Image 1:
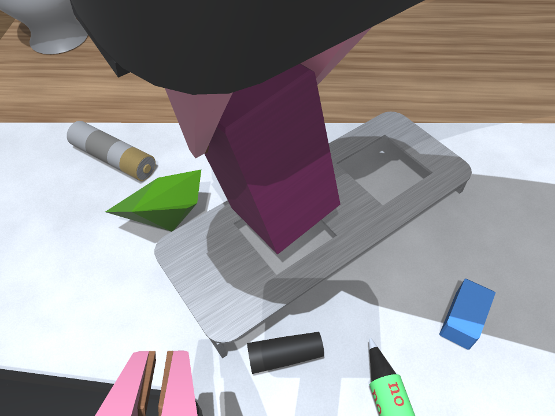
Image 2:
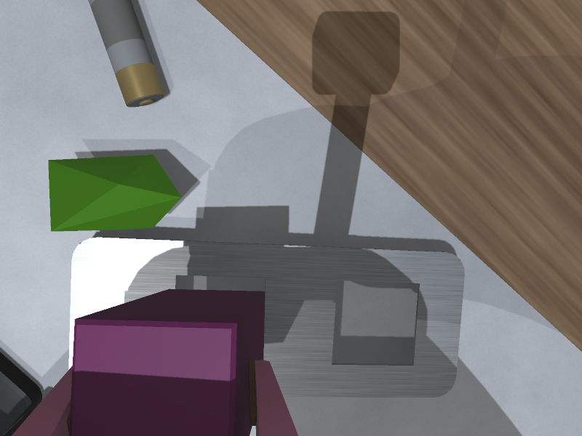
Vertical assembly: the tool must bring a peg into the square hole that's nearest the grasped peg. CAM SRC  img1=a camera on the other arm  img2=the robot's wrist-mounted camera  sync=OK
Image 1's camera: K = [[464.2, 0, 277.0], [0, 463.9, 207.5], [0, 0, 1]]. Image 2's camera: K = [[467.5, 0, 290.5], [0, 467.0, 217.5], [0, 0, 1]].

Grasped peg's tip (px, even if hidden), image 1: [284, 207]
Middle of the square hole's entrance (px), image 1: [284, 229]
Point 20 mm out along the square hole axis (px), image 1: [284, 207]
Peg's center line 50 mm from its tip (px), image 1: [260, 139]
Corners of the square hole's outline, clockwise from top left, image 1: [233, 223], [291, 188], [337, 235], [276, 275]
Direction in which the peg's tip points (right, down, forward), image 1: [0.22, 0.59, 0.77]
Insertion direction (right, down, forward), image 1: [0.03, 0.60, 0.80]
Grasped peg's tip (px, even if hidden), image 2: [216, 338]
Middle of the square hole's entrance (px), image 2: [219, 320]
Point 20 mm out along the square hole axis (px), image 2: [217, 333]
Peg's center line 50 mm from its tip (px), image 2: [185, 370]
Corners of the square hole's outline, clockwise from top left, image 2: [175, 275], [265, 278], [260, 363], [172, 362]
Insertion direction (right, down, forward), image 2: [-0.12, -0.07, 0.99]
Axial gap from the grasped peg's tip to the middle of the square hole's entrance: 22 mm
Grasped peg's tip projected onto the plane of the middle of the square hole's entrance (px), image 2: [218, 323]
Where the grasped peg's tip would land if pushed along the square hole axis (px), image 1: [285, 231]

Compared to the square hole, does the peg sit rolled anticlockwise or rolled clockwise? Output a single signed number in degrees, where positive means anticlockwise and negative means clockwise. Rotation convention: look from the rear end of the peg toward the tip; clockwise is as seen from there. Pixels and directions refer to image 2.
2

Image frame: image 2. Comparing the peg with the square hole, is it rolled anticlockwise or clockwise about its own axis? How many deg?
Anticlockwise, 2 degrees

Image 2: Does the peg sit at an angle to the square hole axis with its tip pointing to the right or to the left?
Right

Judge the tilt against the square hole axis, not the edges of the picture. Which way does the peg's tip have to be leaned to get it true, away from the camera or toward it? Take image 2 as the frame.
Toward

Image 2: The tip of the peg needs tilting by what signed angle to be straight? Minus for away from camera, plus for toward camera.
+6°

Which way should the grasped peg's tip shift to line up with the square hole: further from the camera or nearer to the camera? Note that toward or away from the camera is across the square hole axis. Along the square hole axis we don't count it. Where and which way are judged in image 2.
Nearer
